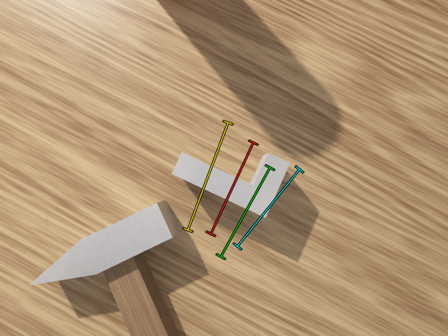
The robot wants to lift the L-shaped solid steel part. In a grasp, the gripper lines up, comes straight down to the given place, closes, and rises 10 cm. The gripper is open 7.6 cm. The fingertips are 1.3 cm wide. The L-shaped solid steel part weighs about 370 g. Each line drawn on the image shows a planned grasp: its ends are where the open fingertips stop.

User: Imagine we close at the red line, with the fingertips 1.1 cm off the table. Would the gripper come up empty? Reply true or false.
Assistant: false
